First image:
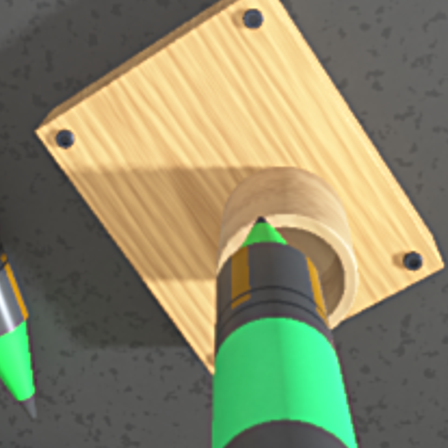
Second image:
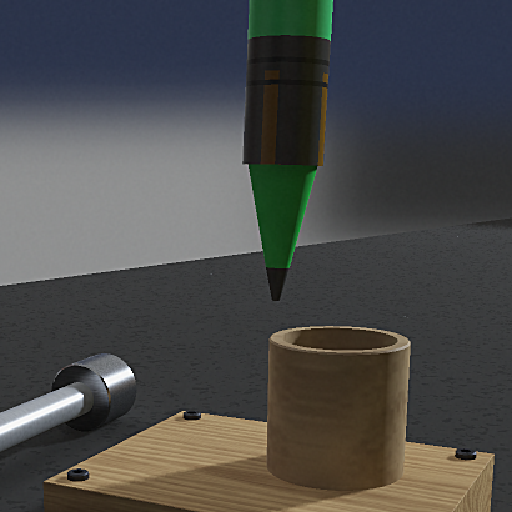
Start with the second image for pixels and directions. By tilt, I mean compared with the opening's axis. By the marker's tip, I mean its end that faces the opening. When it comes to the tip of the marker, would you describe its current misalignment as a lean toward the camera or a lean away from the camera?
Toward
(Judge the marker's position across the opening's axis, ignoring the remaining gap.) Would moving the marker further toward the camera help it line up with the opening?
Yes
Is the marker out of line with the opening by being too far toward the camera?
No
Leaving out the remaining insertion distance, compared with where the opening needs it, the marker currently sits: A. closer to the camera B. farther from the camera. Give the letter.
B
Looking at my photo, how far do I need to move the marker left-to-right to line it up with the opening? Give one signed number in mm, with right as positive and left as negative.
+14 mm
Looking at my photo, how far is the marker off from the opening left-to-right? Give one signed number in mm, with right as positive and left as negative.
-14 mm
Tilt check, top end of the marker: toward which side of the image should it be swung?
Left
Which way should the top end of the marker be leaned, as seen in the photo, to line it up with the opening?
Left
